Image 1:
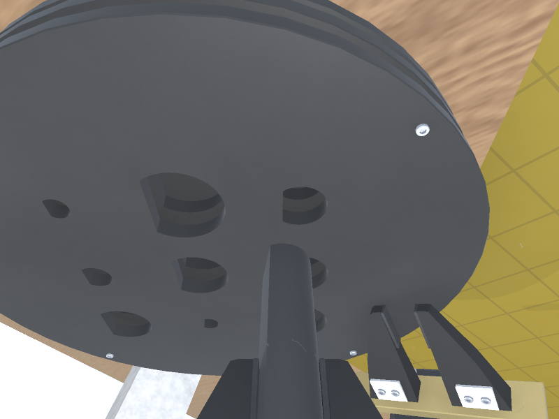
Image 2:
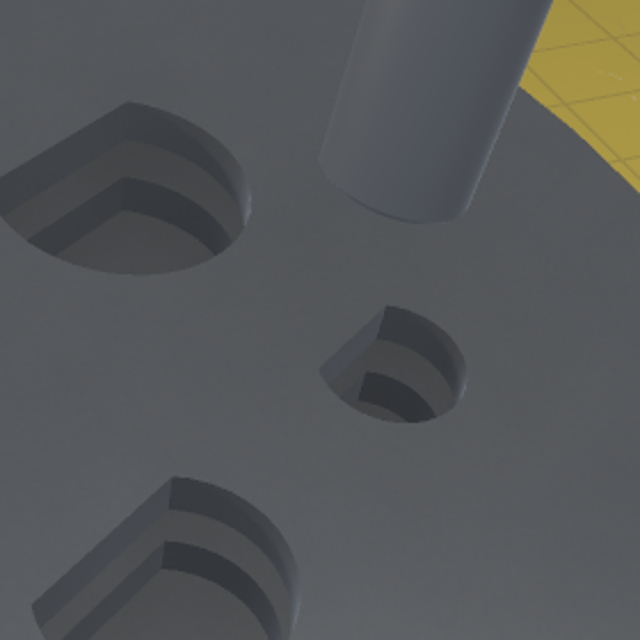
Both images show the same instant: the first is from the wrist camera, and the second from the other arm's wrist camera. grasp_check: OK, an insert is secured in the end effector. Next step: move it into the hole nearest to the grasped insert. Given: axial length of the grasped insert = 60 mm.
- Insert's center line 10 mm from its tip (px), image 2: (419, 104)
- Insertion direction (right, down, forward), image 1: [-0.01, -0.73, 0.68]
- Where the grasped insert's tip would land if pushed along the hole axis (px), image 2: (349, 333)
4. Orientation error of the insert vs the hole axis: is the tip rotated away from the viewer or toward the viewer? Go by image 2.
Toward
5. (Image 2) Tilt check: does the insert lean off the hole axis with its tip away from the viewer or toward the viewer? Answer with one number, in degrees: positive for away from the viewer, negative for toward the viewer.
-11
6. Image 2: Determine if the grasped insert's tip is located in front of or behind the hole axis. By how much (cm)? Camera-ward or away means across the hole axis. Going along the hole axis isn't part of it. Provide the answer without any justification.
Behind, 0.27 cm
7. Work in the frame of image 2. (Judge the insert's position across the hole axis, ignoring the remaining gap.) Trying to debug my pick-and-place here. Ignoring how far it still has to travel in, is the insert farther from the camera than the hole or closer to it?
Farther
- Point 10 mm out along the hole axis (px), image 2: (409, 310)
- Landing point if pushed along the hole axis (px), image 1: (281, 206)
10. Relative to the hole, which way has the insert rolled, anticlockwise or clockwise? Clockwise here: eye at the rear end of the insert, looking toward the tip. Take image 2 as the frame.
Clockwise
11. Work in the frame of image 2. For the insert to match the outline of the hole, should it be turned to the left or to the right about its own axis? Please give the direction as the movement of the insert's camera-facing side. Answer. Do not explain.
Right
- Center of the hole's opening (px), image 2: (392, 361)
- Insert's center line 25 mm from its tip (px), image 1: (282, 322)
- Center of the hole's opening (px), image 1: (299, 206)
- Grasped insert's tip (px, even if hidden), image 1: (282, 262)
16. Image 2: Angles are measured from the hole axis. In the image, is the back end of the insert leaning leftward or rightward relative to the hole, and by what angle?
Rightward, 3°
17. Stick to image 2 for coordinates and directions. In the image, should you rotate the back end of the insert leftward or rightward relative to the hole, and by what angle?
Leftward, 3°
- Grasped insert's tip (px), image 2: (391, 181)
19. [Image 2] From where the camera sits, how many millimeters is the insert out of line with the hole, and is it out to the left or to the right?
6.7 mm, to the left
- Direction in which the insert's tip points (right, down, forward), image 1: [0.00, -0.58, 0.81]
